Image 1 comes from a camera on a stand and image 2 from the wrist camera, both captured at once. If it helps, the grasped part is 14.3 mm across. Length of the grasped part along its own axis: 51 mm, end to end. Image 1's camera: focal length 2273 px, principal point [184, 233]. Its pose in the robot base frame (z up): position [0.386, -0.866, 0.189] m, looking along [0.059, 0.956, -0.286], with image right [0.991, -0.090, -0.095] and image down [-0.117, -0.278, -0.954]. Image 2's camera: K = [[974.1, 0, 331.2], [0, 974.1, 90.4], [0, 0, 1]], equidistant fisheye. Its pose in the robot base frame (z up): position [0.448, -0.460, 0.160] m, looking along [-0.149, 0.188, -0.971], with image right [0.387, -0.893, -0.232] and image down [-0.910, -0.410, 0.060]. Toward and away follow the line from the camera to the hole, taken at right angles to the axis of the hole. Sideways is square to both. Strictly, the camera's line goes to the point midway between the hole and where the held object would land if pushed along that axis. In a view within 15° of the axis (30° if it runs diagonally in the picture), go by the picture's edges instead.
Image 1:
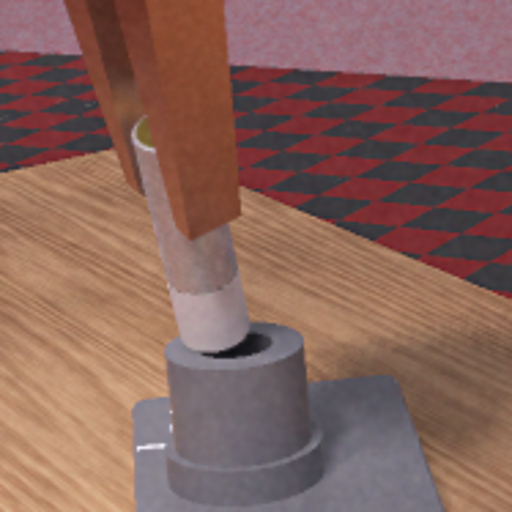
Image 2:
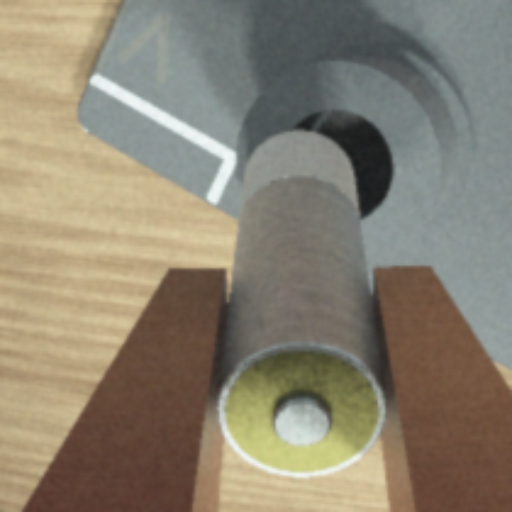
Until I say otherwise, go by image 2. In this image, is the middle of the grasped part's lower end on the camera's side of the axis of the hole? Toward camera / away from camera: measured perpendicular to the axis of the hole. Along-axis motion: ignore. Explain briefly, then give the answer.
Image 2: tip at [298, 181], hole at [335, 167]
Image 1: tip at [215, 330], hole at [233, 345]
Let g be the gap along the axis, d the offset away from image 2's camera, and s the offset downward in image 2
s ≈ -0.9 mm
In image 2 it looks 5.0 mm out along the axis: 0.27 g + 0.96 d + 0.01 s = 5.0
In image 1 it looks 3.3 mm out along the axis: 0.94 g + 0.17 d - 0.29 s = 3.3
Solving: g = 2.4 mm, d = 4.5 mm
Answer: no

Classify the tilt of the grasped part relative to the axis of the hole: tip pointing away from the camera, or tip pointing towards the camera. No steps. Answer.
away

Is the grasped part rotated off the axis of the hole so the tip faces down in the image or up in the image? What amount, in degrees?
20° up
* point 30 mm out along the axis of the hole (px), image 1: [220, 200]
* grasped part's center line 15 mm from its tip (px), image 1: [202, 272]
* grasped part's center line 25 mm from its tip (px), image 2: [299, 273]
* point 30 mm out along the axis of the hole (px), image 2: [268, 208]
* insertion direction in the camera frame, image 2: [0.23, -0.06, 0.97]
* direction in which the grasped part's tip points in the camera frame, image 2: [-0.04, -0.31, 0.95]
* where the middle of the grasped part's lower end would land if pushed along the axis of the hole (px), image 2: [303, 178]
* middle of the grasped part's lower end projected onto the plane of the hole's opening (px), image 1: [216, 341]
